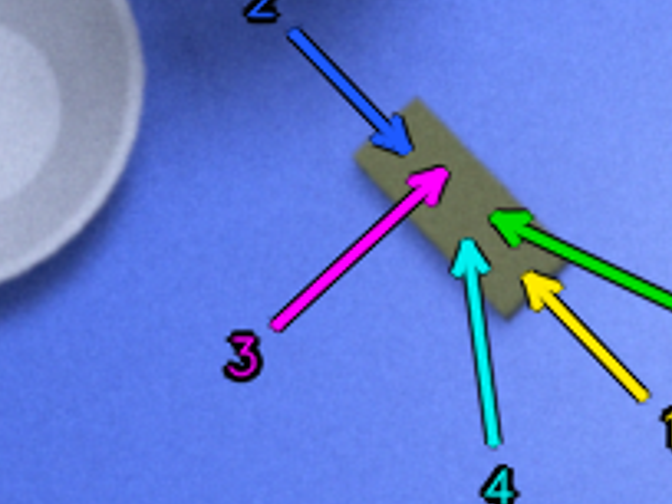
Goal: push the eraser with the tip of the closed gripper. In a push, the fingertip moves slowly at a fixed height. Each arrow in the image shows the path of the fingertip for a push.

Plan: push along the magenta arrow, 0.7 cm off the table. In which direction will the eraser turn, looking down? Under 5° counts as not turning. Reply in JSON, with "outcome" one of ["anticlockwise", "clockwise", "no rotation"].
{"outcome": "clockwise"}
